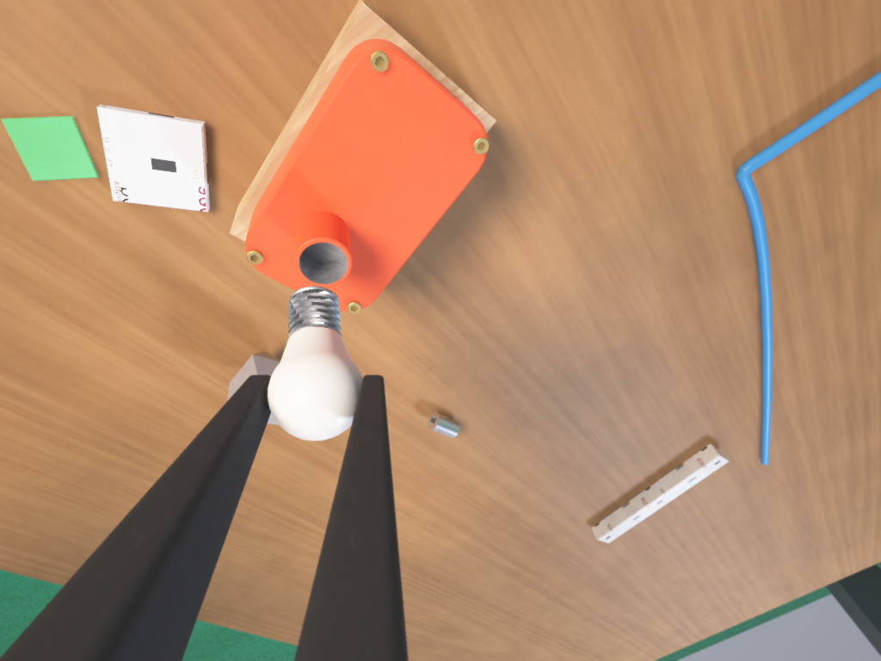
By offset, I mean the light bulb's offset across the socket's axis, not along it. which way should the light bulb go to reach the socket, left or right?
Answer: right
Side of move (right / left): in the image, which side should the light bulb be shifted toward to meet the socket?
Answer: Right
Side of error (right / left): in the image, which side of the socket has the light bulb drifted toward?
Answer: Left
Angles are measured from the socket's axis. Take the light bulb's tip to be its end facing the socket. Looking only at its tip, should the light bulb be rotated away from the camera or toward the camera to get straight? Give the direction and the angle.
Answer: Away from the camera, 18°
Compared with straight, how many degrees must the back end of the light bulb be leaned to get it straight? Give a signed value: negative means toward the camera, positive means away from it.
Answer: -18°
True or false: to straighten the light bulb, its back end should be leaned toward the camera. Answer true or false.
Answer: true
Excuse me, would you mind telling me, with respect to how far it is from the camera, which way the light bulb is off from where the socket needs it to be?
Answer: Too far from the camera
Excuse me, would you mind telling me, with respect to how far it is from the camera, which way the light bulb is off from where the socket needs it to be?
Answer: Too far from the camera
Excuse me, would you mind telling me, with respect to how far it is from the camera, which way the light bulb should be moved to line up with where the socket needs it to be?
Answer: Nearer the camera
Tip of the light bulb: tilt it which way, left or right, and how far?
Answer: 2° to the right
